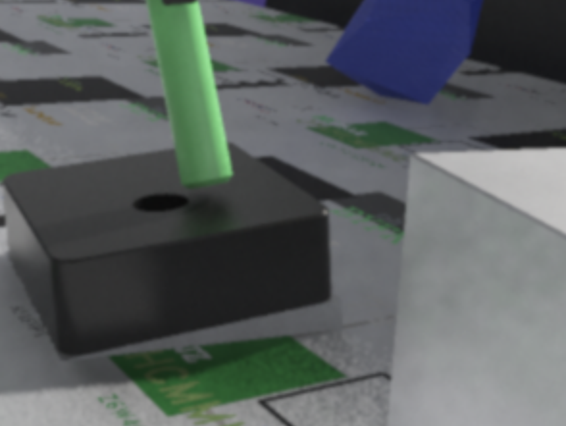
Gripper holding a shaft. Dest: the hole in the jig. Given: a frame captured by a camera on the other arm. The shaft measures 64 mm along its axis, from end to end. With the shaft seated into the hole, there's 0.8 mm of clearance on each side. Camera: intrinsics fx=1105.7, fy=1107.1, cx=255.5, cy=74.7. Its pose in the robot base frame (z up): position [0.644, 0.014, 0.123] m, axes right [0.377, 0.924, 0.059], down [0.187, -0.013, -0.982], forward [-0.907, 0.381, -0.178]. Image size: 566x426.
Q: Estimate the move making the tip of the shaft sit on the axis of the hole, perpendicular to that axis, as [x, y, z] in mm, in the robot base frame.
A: [-2.0, -13.7, -1.5]

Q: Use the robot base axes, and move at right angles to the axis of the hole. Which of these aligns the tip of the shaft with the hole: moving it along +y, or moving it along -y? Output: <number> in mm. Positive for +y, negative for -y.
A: -13.7

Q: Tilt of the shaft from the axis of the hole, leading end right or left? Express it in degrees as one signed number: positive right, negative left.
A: 7

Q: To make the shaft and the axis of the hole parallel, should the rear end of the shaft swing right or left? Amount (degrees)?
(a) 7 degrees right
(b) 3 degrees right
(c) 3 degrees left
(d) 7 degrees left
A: a

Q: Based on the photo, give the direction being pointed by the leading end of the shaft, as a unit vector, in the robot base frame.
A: [0.32, 0.14, -0.94]

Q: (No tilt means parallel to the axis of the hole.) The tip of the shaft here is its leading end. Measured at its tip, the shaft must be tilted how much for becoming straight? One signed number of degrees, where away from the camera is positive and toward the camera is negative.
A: +17°

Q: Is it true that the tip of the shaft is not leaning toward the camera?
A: No
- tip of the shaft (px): (208, 185)
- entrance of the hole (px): (160, 202)
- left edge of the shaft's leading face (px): (188, 189)
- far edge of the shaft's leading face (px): (208, 184)
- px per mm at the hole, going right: 3.5
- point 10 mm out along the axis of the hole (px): (158, 168)
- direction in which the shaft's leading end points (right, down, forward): [0.20, 0.98, -0.07]
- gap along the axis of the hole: 3.4 mm
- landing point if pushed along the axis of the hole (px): (208, 196)
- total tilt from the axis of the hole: 19 degrees
